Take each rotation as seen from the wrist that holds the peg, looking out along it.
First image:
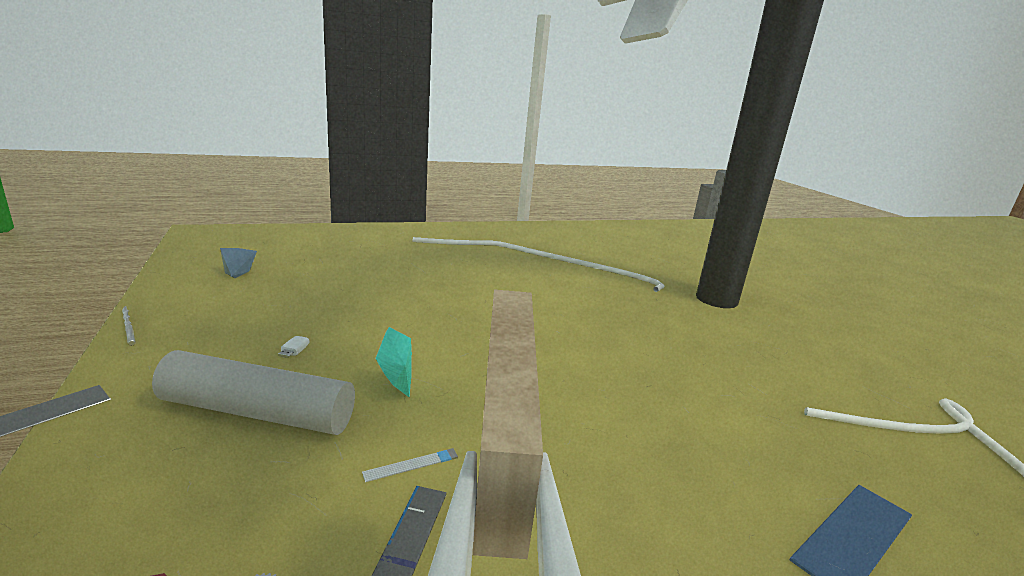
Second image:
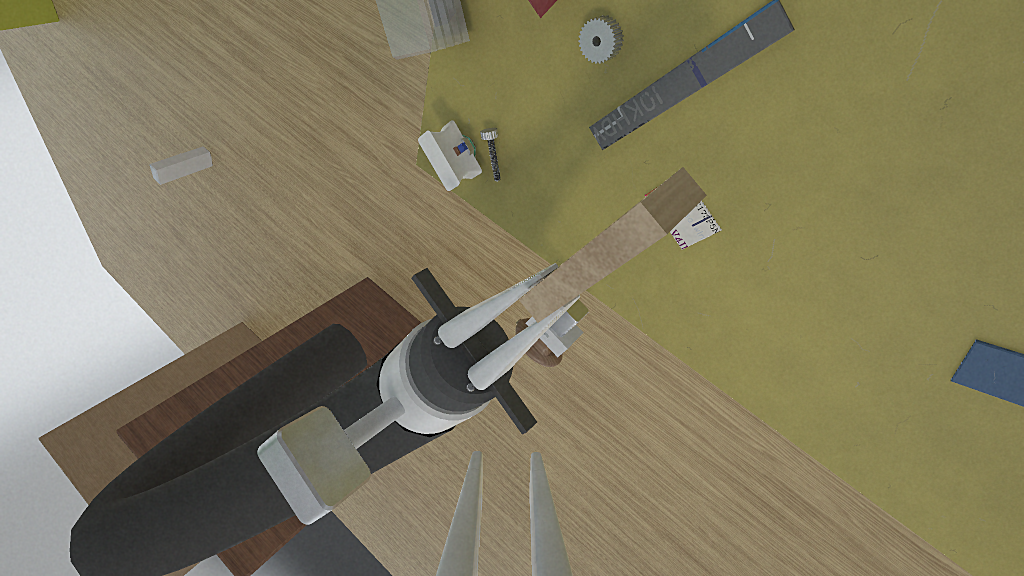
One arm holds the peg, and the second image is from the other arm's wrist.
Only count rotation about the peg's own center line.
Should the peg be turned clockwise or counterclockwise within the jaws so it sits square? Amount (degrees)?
4° counterclockwise
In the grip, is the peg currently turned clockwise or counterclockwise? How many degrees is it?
4° clockwise
